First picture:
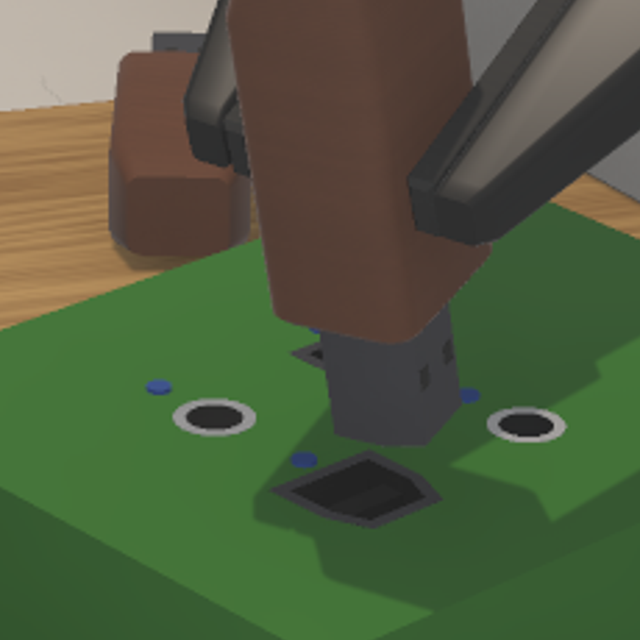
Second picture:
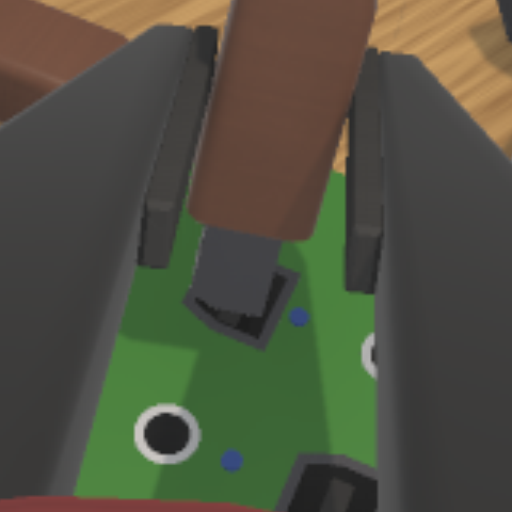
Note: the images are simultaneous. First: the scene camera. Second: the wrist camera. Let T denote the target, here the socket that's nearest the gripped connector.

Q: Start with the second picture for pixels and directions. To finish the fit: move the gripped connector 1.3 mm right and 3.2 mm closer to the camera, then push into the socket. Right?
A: Not yet. That move goes the wrong way. Swing the gripped connector's back end 2.5 deg left and 11.7 deg closer to the camera, pivoting on its bottom. Roll it 16.2 deg clockwise, as seen from its back end. Move the gripped connector 1.3 mm right and 3.2 mm farther from the camera. Then push it straight in.
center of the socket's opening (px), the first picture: x=363, y=491
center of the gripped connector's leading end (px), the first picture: x=402, y=418
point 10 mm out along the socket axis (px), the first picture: x=367, y=372
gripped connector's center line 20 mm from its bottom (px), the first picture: x=371, y=192
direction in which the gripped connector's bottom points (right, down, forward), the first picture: [0.12, 0.77, 0.63]
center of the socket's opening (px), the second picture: x=239, y=293
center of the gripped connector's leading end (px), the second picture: x=228, y=284
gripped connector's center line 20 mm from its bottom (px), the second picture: x=270, y=120
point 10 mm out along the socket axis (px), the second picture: x=252, y=230
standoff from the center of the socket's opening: 5.3 mm
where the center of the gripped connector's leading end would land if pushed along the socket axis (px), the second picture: x=221, y=317
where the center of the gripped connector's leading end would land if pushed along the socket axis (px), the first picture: x=400, y=481

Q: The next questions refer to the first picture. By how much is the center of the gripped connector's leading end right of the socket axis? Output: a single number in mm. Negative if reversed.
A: 2.8

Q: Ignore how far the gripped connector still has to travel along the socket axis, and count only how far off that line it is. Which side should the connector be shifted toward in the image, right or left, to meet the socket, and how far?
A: Left, 2.8 mm

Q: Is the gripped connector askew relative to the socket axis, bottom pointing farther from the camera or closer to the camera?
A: farther

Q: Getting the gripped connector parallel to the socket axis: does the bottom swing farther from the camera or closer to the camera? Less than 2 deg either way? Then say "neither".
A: closer
